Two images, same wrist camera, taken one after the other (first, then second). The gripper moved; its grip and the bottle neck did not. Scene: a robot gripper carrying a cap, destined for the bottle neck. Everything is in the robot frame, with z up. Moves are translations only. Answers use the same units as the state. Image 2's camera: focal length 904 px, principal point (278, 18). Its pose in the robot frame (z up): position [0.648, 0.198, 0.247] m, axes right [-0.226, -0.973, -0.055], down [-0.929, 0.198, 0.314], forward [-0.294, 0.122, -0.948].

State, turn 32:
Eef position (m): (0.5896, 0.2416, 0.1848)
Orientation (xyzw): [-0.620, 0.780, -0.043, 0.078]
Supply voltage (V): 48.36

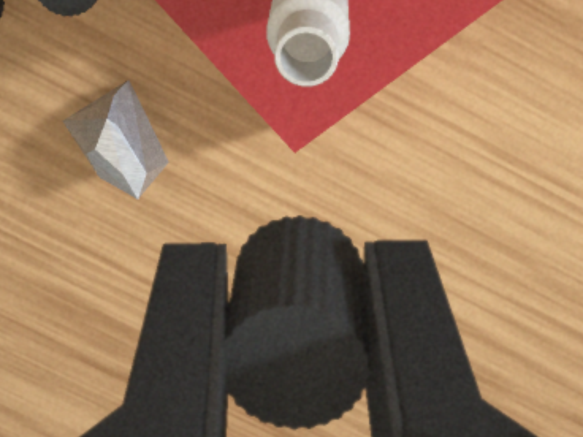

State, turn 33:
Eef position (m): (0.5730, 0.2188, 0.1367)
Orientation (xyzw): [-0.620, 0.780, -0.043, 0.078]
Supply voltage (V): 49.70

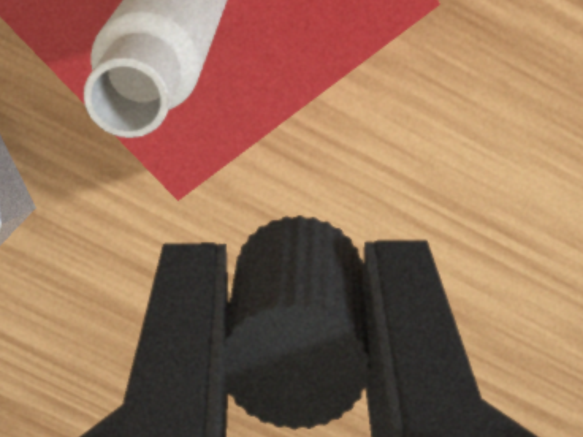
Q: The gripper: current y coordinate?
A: 0.2188 m
